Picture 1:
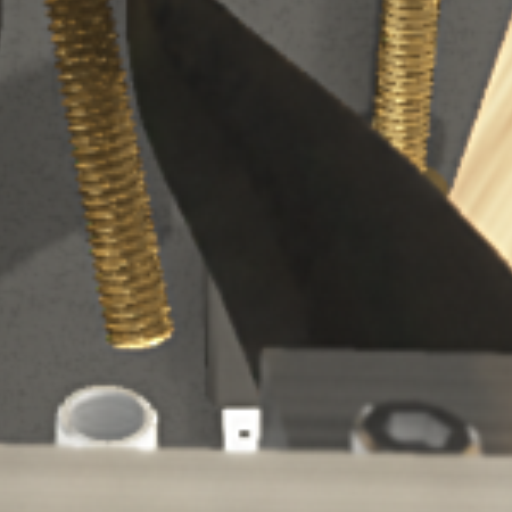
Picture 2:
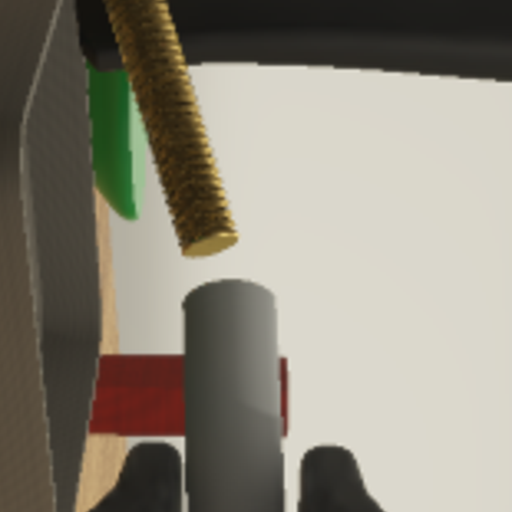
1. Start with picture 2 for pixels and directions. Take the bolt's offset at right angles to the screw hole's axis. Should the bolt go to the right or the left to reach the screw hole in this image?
The right
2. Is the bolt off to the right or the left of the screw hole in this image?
The left
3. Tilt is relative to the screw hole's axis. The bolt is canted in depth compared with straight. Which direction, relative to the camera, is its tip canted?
Away from the camera
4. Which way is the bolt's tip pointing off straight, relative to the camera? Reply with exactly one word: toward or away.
away
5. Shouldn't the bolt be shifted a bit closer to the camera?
Yes
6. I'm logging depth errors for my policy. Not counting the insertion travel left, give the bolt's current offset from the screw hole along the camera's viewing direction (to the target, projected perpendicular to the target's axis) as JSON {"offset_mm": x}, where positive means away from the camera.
{"offset_mm": 3.4}
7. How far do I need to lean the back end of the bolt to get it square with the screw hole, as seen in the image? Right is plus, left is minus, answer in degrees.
15°
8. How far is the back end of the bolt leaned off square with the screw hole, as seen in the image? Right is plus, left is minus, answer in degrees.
-15°
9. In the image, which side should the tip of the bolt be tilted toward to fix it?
Left
